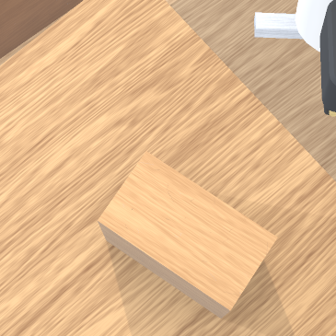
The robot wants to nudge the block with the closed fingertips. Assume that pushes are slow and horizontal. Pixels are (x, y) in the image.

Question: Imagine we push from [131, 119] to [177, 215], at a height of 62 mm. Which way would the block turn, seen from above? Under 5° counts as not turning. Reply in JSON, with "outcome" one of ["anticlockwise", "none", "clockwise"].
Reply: {"outcome": "none"}
